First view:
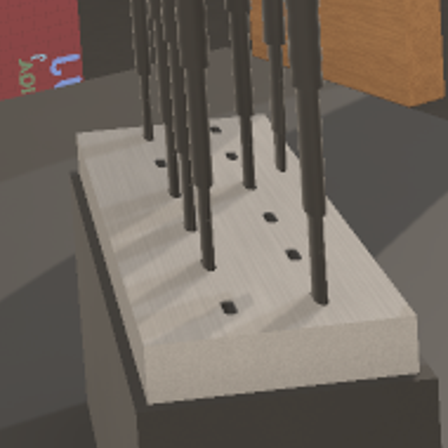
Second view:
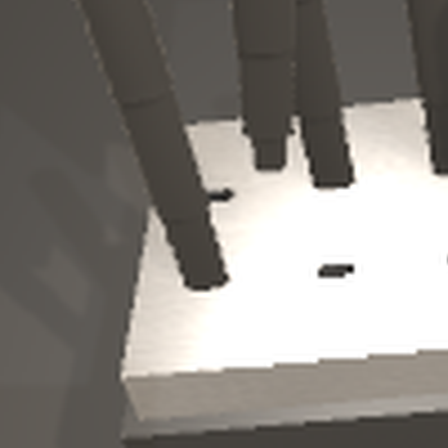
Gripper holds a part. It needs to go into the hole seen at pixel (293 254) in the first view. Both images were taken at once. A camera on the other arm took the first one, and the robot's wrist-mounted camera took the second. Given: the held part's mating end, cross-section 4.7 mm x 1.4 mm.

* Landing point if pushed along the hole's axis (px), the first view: (287, 269)
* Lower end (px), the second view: (269, 168)
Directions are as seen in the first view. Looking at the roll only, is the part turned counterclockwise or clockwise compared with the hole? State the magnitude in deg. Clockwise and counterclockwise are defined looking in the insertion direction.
Can't tell exactly from this view: somewhere between 5 degrees clockwise and 29 degrees counterclockwise. A closer look or another angle would help.
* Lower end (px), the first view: (281, 169)
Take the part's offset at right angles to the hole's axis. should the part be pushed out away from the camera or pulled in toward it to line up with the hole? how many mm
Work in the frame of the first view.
pushed out away from the camera, 6.9 mm
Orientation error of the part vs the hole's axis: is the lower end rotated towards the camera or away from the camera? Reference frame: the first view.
Towards
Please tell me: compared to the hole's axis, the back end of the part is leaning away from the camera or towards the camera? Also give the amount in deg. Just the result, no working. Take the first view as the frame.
9 degrees away
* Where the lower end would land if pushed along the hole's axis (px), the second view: (293, 258)
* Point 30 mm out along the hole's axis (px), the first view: (283, 104)
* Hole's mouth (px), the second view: (335, 270)
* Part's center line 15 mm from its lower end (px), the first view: (277, 89)
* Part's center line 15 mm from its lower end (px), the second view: (267, 92)
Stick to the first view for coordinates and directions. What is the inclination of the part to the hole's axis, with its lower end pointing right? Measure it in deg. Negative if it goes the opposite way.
-1
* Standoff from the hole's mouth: 19.5 mm
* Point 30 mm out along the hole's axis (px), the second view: (302, 123)
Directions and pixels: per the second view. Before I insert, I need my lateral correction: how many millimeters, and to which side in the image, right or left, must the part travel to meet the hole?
5.7 mm, right
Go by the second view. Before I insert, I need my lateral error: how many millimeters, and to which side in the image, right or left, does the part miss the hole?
5.7 mm, left
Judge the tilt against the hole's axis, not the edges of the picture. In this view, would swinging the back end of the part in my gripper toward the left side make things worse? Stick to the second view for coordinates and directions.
No
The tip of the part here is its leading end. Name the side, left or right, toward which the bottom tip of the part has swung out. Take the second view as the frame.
left
